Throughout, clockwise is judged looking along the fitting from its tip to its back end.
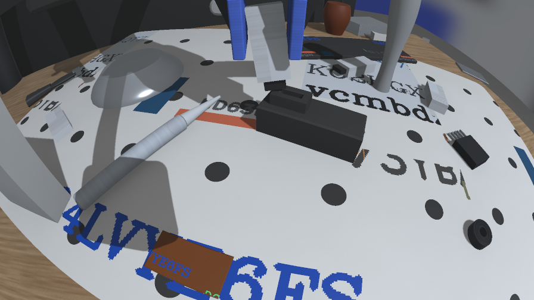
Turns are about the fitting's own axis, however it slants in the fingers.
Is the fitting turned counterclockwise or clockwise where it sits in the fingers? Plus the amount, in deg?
1° clockwise
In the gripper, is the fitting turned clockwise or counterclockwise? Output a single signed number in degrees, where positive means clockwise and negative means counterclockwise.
1
